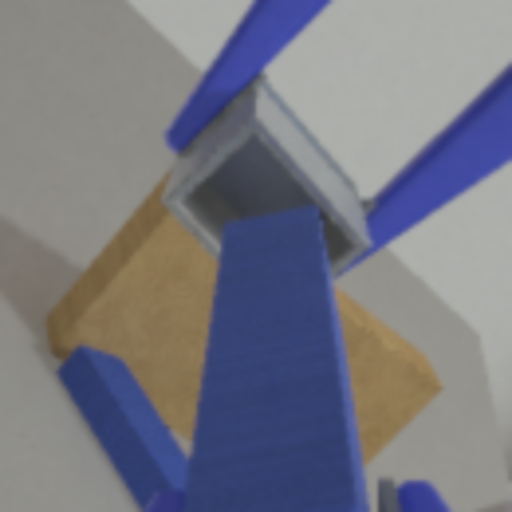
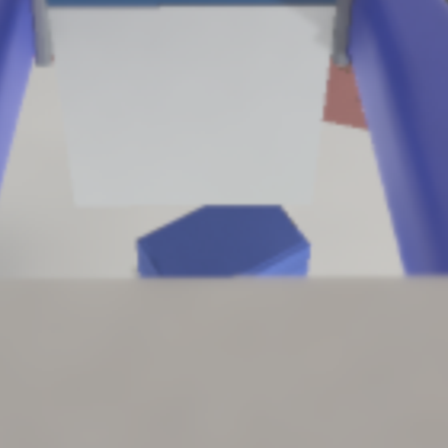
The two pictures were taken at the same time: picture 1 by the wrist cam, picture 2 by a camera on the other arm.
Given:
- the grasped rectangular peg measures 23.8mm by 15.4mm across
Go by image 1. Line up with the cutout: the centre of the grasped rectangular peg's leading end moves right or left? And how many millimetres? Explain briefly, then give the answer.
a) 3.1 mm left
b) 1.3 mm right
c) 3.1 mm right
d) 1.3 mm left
Tip at (285, 283), cutout at (267, 224)
Gap along the axis ≈ 26.7 mm
Pushed straight in, it lands at (284, 243)
Its miss has a component of 16.6 px right
Scale that way ≈ 5.41 px/mm
Offset = 16.6 / 5.41 = 3.1 mm
Answer: a

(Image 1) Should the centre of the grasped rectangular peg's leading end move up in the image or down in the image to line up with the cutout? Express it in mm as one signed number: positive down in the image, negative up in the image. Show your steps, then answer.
Tip at (285, 283), cutout at (267, 224)
Gap along the axis ≈ 26.7 mm
Pushed straight in, it lands at (284, 243)
Its miss has a component of 19.5 px down in the image
Scale that way ≈ 5.4 px/mm
Offset = 19.5 / 5.4 = 3.6 mm
Answer: -3.6

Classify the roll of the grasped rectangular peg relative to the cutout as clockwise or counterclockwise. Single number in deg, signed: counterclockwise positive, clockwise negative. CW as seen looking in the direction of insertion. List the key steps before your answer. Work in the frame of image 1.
Across its tip, its midline runs from (245, 291) to (325, 275)
Matched to the cutout, that would run from (255, 309) to (316, 256)
So it's rolled about 30° clockwise
Answer: -30
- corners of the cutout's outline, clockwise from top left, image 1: (179, 203), (254, 132), (353, 245), (279, 310)
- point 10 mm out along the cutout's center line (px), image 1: (267, 237)
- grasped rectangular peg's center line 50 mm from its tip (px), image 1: (288, 385)
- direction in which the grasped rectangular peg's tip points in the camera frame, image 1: [-0.04, -0.45, 0.89]
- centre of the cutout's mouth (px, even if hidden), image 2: (193, 137)
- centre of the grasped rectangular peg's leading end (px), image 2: (223, 239)
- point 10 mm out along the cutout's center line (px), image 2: (193, 178)
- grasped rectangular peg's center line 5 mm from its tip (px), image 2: (223, 256)
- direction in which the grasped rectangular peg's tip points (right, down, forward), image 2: [0.00, -0.73, -0.68]
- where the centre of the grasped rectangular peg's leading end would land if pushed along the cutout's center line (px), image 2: (226, 136)
